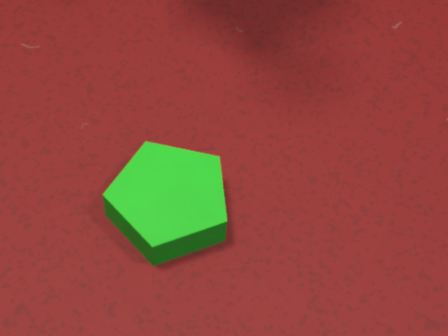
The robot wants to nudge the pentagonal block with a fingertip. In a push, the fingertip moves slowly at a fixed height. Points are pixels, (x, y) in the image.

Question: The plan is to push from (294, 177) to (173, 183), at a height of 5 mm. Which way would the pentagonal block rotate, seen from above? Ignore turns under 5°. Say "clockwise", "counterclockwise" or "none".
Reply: counterclockwise
